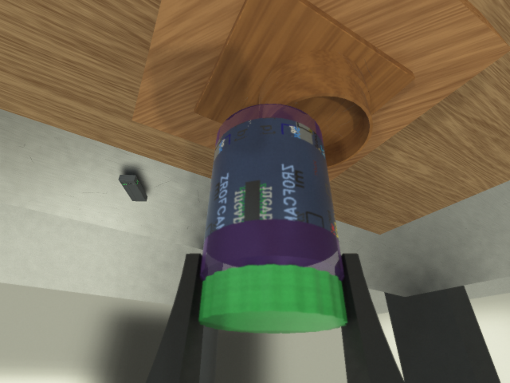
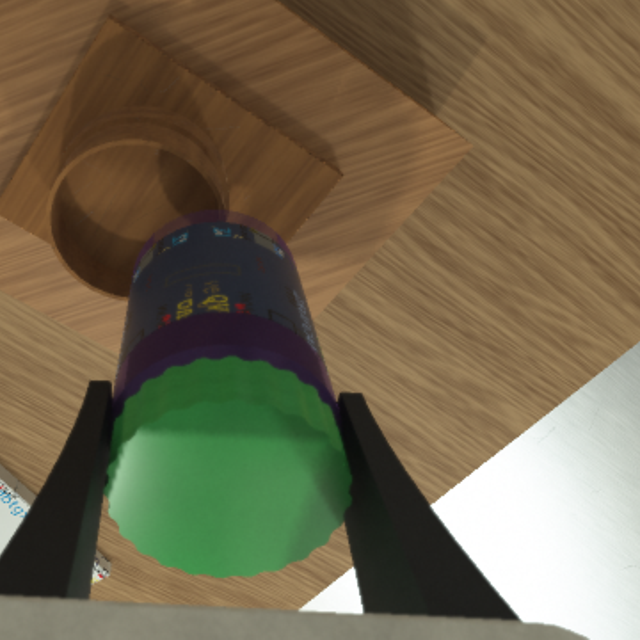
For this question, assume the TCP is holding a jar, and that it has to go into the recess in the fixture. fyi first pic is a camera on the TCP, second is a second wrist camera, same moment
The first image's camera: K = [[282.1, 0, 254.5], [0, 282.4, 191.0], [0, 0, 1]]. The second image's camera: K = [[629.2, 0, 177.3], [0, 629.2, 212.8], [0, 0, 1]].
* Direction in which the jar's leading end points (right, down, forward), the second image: [0.02, -0.42, 0.91]
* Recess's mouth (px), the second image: x=135, y=225
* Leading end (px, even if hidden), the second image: x=214, y=280
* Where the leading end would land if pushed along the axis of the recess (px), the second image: x=213, y=260
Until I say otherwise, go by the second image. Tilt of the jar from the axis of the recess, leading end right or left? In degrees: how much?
0 degrees
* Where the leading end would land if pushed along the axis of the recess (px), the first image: x=268, y=123
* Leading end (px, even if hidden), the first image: x=268, y=142
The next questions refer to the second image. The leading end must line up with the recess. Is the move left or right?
Left
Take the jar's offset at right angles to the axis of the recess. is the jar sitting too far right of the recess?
yes
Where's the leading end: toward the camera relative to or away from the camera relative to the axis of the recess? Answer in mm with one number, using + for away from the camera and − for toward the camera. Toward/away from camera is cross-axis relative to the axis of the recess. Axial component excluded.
+10.8
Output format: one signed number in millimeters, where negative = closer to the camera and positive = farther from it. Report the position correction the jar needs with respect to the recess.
-10.8
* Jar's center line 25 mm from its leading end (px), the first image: x=269, y=186
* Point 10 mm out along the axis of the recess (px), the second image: x=133, y=240
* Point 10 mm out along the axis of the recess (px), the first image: x=318, y=152
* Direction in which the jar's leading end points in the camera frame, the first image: [0.01, -0.84, 0.54]
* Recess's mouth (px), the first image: x=315, y=138
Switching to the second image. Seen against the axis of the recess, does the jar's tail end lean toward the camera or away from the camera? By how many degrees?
0 degrees
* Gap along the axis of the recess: 12.7 mm
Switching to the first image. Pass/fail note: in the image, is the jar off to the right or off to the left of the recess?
Off to the left
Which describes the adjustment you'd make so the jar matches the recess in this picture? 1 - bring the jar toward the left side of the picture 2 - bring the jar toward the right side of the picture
2
